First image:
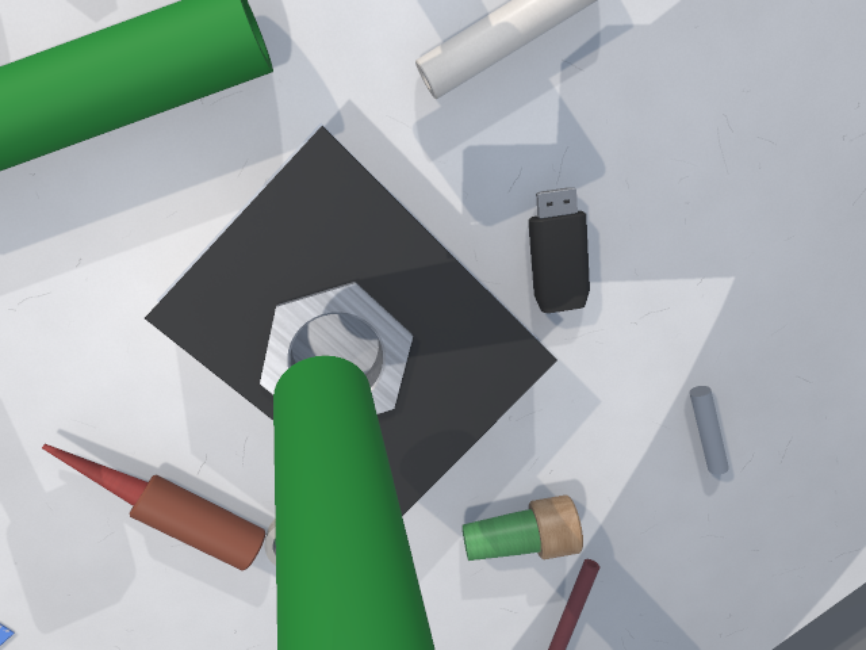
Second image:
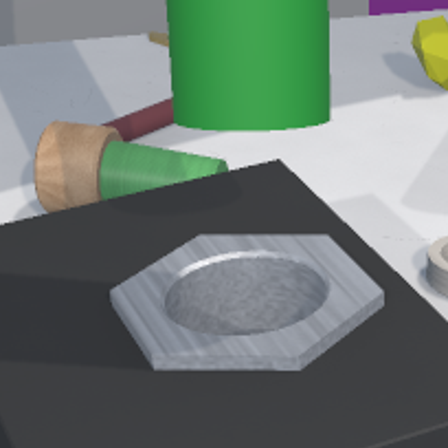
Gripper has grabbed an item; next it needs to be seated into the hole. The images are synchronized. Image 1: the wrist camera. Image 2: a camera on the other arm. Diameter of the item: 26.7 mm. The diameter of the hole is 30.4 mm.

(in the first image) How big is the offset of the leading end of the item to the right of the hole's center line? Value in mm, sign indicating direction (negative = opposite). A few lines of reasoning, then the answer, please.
Tip at [322, 396], hole at [337, 359]
Gap along the axis ≈ 33.5 mm
Pushed straight in, it lands at [321, 361]
Its miss has a component of 15.9 px left
Scale that way ≈ 3.1 px/mm
Offset = 15.9 / 3.1 = 5.1 mm
So: -5.1
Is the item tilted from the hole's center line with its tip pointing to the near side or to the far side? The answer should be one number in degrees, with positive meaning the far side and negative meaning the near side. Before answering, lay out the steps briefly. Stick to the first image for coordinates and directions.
If it were straight, the item would be seen about 20° from end-on
It's seen about 35° from end-on
Its rear end leans 35 - 20 = 15° to the far side, so its tip points to the near side
So: -15
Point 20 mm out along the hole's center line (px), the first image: [339, 379]
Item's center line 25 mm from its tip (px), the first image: [330, 455]
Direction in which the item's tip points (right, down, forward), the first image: [-0.21, -0.48, 0.85]
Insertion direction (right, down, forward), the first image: [-0.16, -0.25, 0.95]
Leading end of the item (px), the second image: [252, 119]
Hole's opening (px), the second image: [245, 291]
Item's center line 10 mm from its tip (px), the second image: [250, 57]
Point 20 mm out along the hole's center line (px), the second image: [233, 191]
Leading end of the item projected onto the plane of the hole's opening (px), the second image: [270, 294]
